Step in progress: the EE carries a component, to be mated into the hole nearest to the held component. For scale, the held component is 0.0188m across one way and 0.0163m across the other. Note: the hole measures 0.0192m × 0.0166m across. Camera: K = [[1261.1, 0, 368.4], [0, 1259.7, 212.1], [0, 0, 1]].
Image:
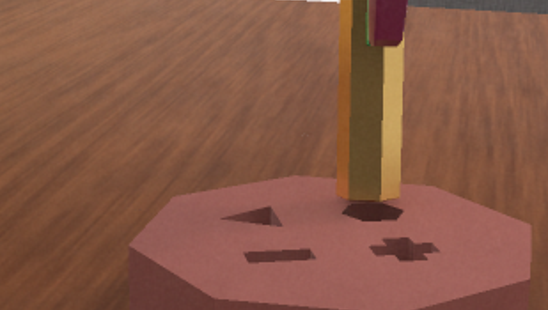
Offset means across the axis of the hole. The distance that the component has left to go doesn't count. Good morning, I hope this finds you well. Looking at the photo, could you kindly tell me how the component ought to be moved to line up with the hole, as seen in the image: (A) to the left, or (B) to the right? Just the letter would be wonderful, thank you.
B

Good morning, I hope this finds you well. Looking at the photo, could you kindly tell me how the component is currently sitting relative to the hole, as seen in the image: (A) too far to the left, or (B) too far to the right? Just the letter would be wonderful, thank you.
A

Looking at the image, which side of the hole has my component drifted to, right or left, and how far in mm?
Left, 1.6 mm

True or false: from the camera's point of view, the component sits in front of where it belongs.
False

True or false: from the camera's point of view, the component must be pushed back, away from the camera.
False

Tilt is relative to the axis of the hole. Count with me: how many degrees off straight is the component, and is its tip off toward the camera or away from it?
9 degrees, toward the camera.

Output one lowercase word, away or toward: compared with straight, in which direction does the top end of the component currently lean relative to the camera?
away
